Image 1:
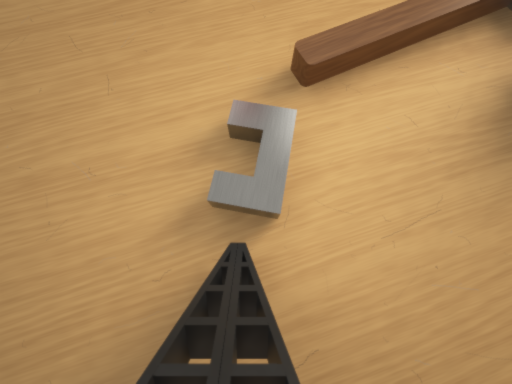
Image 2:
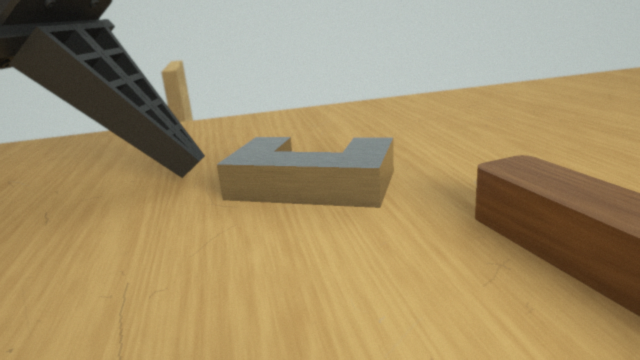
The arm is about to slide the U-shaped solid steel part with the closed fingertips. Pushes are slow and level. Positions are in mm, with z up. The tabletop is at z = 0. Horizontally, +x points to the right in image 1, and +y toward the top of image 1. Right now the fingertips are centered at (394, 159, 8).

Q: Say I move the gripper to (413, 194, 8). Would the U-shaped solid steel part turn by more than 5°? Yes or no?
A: Yes

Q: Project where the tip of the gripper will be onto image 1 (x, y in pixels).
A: (269, 196)

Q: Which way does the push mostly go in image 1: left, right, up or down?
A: up

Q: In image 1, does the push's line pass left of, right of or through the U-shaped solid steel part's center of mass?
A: Right of it
